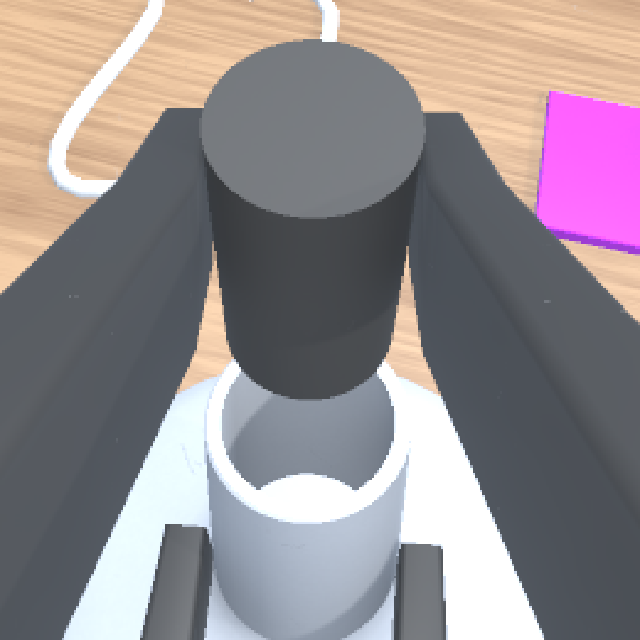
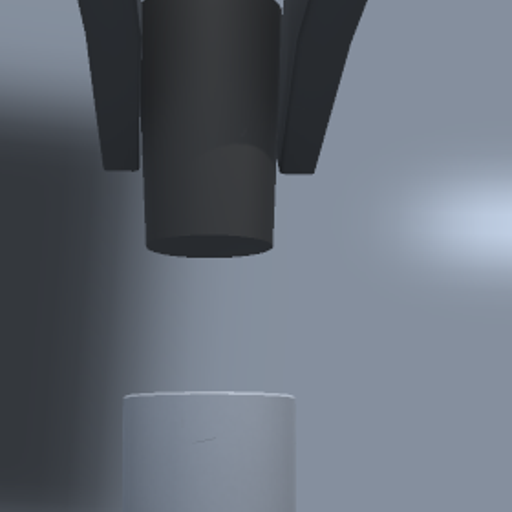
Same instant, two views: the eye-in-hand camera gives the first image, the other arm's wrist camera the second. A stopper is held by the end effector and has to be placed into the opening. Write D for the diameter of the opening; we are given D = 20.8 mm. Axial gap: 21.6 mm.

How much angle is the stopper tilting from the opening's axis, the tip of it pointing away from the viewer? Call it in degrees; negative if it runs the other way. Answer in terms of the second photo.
0
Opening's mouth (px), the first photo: (308, 420)
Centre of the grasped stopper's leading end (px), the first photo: (309, 322)
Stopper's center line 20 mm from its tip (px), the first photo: (311, 215)
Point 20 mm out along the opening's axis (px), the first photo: (309, 329)
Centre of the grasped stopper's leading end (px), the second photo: (209, 247)
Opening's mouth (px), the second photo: (209, 396)
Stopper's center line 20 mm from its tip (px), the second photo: (209, 110)
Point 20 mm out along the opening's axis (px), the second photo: (209, 258)
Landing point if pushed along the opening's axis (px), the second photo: (209, 396)
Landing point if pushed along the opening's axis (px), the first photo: (308, 421)
